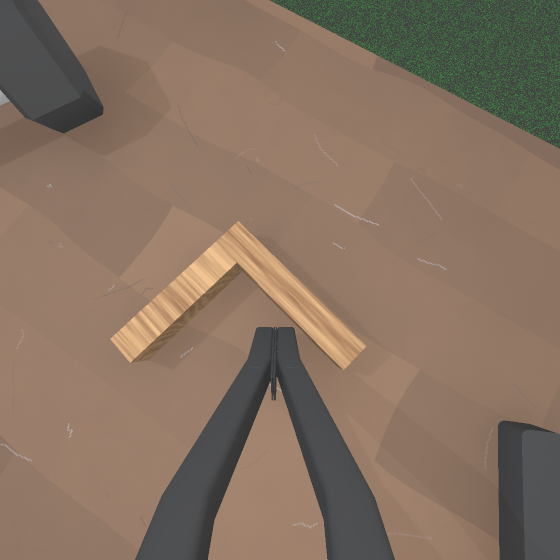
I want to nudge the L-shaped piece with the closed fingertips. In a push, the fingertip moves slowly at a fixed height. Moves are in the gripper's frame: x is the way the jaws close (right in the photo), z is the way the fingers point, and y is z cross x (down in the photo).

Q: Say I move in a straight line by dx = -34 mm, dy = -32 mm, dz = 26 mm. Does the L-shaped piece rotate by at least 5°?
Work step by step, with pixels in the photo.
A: The push goes from (275, 337) to (213, 261).
In the photo, it goes mostly up.
The center of mass is at (241, 298).
The push's line passes through the center of mass.
Pushing up, through the center of mass, slides it with almost no turn.
Answer: No.

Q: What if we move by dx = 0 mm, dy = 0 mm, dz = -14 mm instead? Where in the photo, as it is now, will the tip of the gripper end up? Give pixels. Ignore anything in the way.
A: (274, 356)
